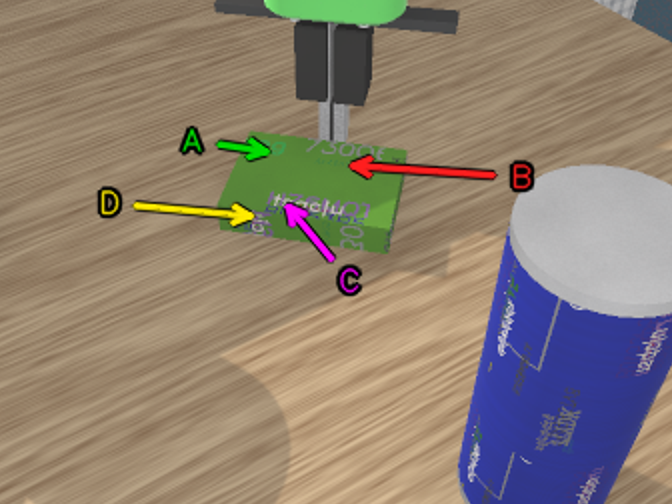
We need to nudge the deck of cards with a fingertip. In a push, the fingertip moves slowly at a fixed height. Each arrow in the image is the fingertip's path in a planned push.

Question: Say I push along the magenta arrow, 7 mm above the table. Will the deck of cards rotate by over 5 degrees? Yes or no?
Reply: Yes
